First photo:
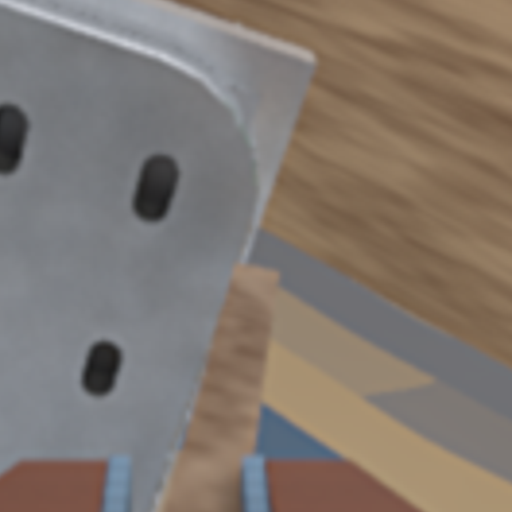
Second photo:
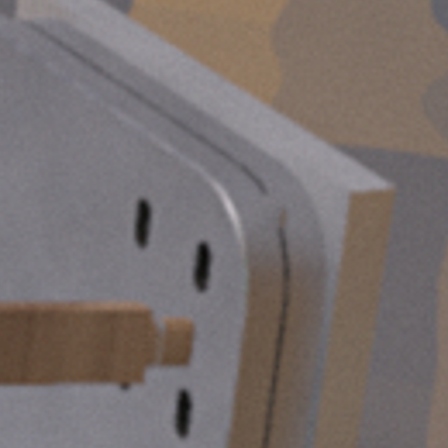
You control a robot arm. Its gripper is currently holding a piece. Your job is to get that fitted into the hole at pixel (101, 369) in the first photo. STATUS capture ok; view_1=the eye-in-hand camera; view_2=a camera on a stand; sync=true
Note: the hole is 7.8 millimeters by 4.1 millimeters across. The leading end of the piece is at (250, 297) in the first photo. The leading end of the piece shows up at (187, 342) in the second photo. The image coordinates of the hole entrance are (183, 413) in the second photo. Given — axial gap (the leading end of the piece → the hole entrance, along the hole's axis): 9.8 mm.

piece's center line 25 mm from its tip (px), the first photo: (234, 373)
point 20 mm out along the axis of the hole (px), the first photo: (82, 445)
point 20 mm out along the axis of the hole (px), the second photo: (68, 428)
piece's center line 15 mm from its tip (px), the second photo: (95, 343)
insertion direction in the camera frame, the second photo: [0.90, -0.07, 0.43]
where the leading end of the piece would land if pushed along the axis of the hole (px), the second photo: (245, 335)
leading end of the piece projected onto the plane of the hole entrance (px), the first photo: (249, 266)

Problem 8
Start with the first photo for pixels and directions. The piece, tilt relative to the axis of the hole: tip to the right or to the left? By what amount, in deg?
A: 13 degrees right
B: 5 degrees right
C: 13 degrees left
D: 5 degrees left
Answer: B

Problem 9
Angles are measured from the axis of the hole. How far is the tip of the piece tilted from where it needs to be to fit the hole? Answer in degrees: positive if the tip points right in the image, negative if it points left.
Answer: +5°

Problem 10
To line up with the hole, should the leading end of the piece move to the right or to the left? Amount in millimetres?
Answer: 16.6 mm left

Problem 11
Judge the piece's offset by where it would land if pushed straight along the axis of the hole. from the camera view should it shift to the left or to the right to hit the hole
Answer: to the left

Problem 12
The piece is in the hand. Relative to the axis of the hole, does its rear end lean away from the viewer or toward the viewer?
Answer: toward

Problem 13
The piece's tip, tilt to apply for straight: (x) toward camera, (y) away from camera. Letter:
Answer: x

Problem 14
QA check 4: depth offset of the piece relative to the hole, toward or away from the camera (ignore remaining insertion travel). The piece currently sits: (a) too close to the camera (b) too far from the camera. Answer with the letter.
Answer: a

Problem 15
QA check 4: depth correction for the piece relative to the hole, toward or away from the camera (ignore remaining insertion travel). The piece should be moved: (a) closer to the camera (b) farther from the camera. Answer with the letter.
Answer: b

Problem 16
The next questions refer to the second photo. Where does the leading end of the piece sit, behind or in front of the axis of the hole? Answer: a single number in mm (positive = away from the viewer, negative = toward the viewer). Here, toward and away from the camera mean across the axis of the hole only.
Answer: -20.8

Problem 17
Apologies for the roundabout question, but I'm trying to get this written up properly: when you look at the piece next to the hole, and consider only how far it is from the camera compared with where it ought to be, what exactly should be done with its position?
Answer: Move it farther from the camera

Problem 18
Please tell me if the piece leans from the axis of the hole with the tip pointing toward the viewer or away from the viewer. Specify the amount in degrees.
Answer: 3 degrees toward

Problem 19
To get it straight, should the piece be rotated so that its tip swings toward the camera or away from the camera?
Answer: Away from the camera
